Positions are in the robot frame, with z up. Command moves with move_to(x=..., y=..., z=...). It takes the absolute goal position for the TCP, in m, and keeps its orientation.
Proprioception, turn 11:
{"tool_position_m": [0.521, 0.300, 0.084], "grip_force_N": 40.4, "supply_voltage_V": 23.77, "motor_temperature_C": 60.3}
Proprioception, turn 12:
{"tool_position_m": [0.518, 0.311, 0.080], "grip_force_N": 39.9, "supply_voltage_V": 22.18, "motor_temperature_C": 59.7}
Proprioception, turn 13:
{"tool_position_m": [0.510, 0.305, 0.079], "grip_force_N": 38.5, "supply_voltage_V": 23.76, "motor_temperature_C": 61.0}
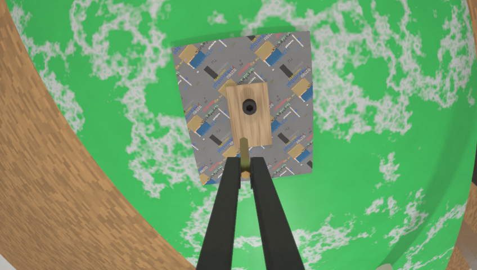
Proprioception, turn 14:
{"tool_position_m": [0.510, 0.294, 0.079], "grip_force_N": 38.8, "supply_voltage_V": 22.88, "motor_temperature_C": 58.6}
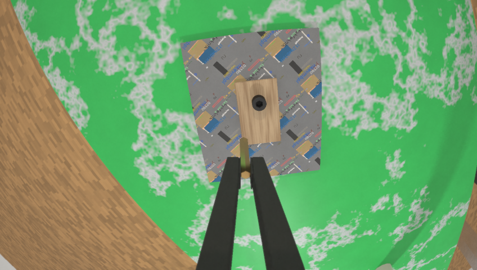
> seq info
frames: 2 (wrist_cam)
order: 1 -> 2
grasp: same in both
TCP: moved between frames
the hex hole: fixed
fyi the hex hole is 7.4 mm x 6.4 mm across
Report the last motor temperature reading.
58.6 C

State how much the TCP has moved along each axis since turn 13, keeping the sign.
[0.000, -0.011, 0.000]
